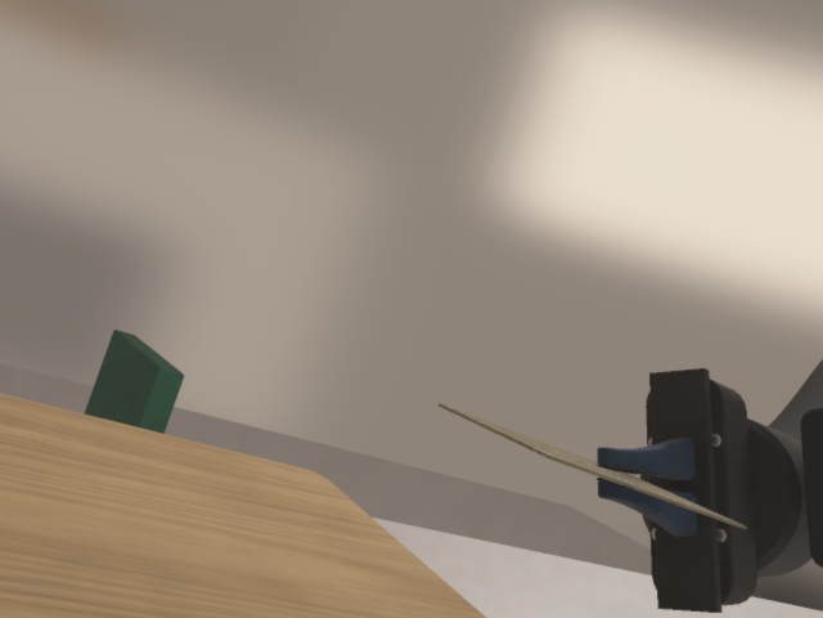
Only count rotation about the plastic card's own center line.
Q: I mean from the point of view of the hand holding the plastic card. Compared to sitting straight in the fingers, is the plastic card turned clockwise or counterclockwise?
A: counterclockwise
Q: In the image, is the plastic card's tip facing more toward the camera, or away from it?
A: toward
